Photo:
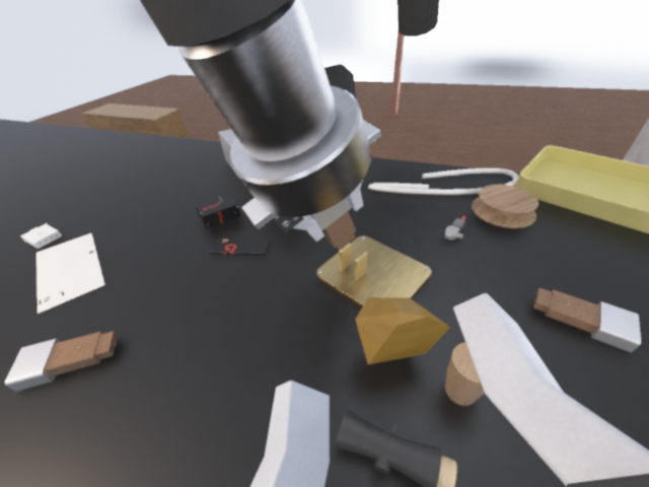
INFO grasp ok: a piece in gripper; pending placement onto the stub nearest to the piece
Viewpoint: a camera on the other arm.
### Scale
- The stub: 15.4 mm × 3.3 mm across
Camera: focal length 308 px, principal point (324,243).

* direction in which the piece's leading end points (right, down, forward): [0.31, 0.51, 0.80]
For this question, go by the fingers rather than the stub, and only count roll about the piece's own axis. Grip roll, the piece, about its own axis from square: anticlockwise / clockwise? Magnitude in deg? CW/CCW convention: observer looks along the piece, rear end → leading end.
0°
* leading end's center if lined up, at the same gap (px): (345,241)
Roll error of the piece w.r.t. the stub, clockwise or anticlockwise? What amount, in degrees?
clockwise, 16°
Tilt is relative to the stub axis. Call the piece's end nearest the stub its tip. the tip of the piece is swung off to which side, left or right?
right
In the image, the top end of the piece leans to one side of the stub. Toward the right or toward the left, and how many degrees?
Toward the left, 15°
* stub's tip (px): (345,246)
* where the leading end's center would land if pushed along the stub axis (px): (345,246)
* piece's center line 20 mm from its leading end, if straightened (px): (345,224)
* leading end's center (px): (345,241)
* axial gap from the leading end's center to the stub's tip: 6.5 mm
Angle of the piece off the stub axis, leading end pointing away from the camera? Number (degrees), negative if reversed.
18
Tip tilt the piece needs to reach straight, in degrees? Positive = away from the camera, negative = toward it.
-18°
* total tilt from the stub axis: 23°
